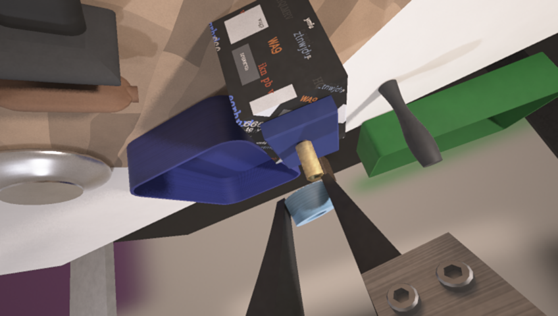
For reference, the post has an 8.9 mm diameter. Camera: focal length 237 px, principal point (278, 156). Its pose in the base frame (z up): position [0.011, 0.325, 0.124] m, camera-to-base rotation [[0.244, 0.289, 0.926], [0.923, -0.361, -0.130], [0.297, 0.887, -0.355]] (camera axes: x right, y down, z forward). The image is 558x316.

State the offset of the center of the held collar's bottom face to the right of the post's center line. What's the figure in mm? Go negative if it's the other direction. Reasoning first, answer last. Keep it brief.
Leading end at (303, 192), post at (316, 179)
Gap along the axis ≈ 4.7 mm
Pushed straight on, it lands at (300, 183)
Its miss has a component of 15.9 px to the left
Scale that way ≈ 2.01 px/mm
Offset = 15.9 / 2.01 = 7.9 mm
So: -7.9
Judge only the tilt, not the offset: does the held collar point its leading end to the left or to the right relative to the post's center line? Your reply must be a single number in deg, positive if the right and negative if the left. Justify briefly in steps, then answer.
Leading end at (303, 192)
10 mm back along its center line: (313, 210)
If it were straight, that would be at (311, 212)
The difference has a component of 3.2 px to the right
At about 2.13 px/mm, that's 3.2 / 2.13 = 1.5 mm
Its rear end leans asin(1.5 / 10) = 9° that way, so its leading end points to the left
So: -9
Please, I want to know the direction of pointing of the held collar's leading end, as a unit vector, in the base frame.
[0.00, -0.15, -0.99]
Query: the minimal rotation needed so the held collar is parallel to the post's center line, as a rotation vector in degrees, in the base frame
[9, 0, 0]
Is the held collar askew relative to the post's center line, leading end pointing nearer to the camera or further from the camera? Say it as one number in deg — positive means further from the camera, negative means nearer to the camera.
+1
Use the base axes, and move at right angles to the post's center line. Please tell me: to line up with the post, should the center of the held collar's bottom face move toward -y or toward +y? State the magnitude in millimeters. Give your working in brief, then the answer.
Move to the right ≈ 7.9 mm, along [0.05, 1.00, 0.00]
Move further from the camera ≈ 3.5 mm, along [1.00, -0.05, 0.00]
y: 7.9 × 1.0 + 3.5 × -0.05 = 7.7 mm
So: +y, 7.7 mm
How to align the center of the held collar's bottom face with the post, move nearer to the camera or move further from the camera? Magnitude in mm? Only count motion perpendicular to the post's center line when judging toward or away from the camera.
Can't tell exactly from this view: probably between 4.0 mm nearer and 6.0 mm further. A closer look or another angle would help.
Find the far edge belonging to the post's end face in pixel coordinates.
(316, 180)
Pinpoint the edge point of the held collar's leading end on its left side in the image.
(284, 202)
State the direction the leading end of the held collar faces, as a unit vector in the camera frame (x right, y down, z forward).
[-0.43, -0.82, 0.37]
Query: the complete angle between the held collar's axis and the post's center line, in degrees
9 degrees
